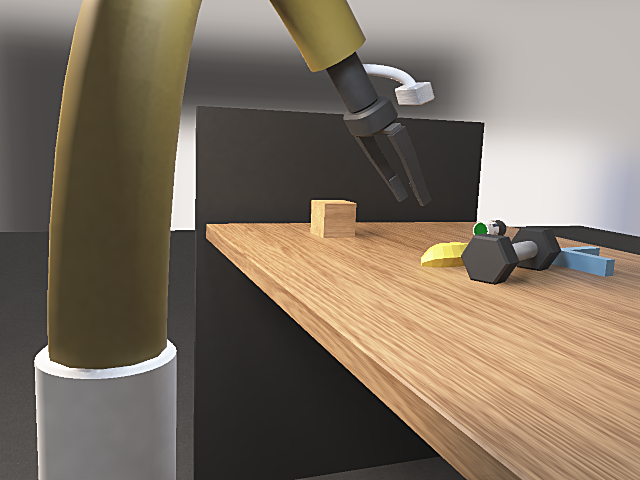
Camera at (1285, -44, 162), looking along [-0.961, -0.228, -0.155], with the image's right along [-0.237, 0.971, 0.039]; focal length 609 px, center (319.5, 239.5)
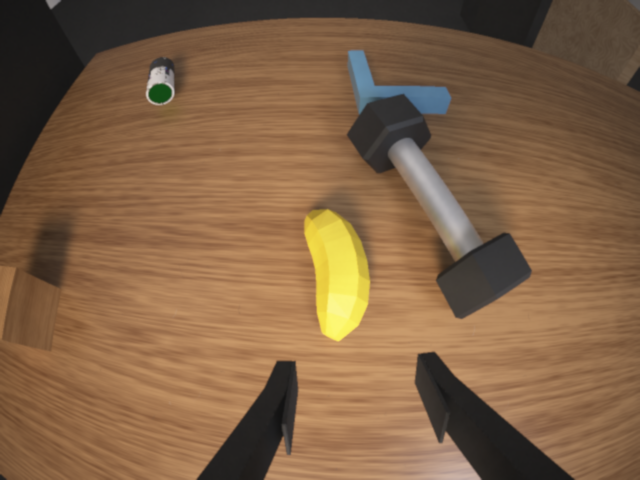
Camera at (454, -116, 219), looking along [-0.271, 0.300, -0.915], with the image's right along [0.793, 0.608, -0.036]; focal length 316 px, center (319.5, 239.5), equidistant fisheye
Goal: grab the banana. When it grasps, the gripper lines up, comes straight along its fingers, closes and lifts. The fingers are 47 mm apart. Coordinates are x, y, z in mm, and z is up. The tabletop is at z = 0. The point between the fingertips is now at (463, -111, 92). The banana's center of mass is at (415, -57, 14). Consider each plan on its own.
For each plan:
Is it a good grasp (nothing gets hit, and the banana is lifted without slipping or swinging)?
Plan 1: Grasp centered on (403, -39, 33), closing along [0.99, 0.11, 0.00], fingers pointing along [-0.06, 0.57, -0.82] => No.
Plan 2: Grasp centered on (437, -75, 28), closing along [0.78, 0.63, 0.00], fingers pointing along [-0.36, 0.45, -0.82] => No.
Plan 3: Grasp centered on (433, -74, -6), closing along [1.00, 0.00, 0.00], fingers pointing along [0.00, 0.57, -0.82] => No.
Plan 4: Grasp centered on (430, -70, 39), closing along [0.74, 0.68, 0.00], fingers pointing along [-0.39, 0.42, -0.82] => No.
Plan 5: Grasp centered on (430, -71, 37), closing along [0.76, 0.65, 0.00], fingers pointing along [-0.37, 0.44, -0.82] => No.
